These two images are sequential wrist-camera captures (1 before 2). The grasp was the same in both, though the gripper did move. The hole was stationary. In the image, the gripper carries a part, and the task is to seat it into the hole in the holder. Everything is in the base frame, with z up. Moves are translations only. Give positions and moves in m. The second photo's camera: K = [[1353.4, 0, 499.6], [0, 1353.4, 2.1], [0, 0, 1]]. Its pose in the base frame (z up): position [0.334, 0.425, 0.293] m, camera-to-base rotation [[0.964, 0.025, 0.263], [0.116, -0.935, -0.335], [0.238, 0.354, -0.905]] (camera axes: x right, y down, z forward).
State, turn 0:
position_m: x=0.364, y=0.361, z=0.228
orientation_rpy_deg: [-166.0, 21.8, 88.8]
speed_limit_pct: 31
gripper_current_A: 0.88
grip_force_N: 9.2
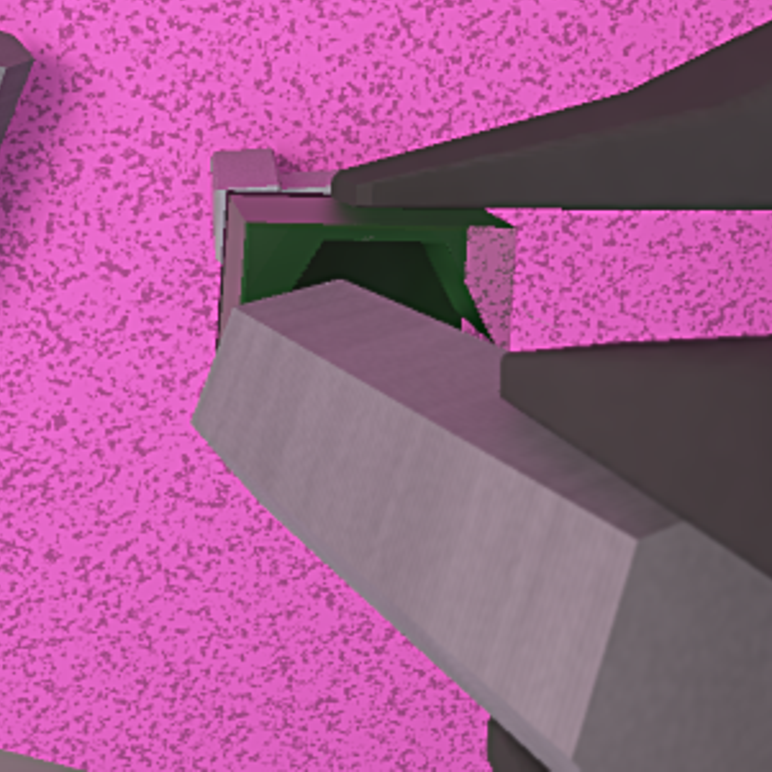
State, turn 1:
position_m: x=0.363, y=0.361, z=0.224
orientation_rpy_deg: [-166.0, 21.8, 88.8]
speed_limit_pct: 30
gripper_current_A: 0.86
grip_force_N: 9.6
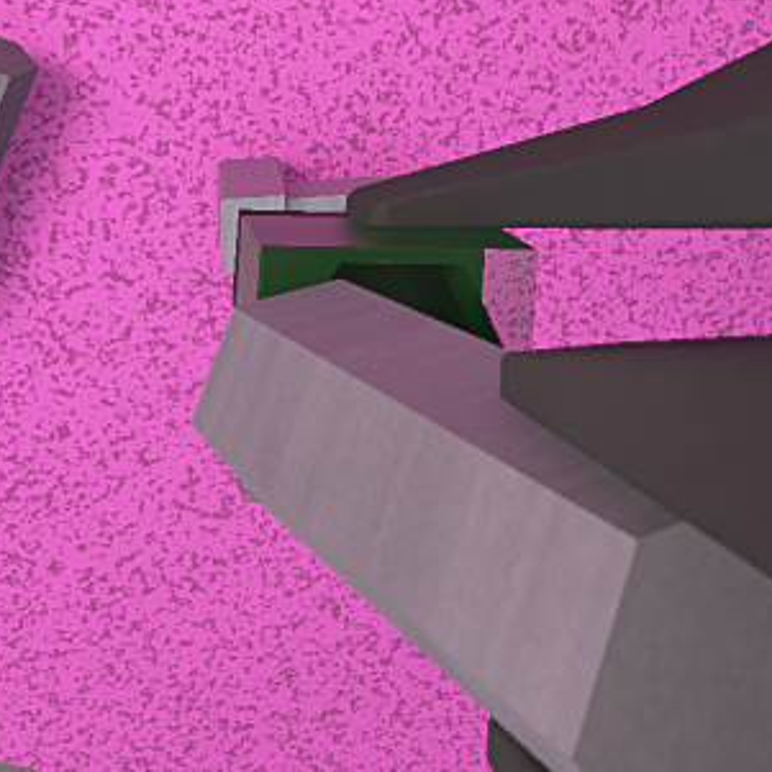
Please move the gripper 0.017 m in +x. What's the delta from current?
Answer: x=0.017, y=0.000, z=0.000
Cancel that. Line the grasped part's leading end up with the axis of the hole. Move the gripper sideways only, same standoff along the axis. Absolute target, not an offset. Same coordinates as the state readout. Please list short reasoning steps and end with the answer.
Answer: Now at x=0.363, y=0.361, z=0.224
Move by x=0.010, y=0.000, z=0.000
x: 0.363 + 0.010 = 0.373
y: 0.361 + 0.000 = 0.361
z: 0.224 + 0.000 = 0.224
Answer: x=0.373, y=0.361, z=0.224
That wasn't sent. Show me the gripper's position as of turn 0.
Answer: x=0.364, y=0.361, z=0.228
